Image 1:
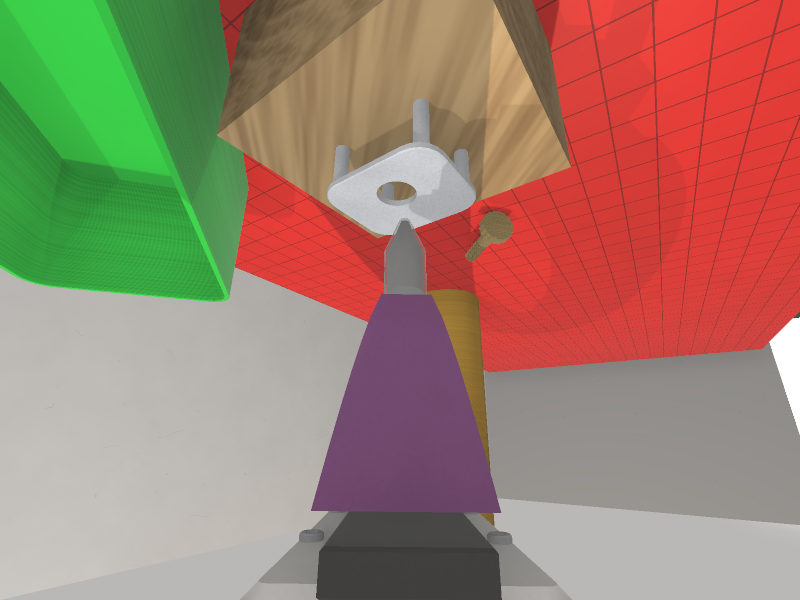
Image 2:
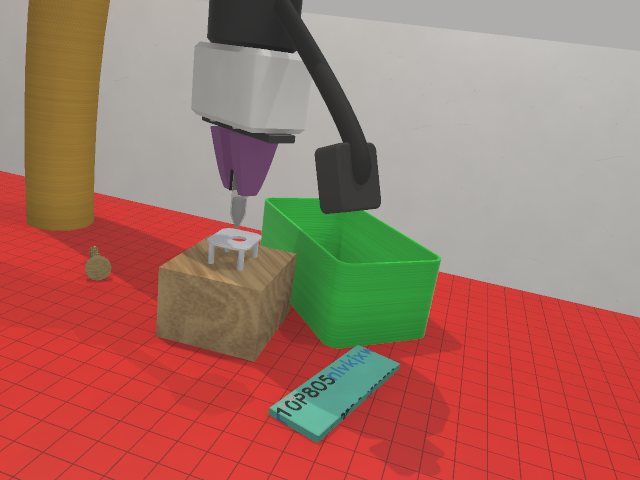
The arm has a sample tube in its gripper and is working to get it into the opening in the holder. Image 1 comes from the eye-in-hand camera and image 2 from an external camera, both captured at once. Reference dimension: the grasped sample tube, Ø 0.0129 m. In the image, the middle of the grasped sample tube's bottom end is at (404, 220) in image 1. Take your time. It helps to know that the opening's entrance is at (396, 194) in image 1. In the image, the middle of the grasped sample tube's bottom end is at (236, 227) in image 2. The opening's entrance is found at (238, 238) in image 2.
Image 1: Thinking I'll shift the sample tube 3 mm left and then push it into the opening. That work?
Yes. It's already straight, so go ahead.
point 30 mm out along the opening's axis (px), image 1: (395, 276)
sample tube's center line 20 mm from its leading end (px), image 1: (405, 276)
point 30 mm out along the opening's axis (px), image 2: (241, 204)
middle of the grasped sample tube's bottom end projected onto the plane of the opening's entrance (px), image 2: (235, 238)
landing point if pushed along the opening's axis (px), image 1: (405, 194)
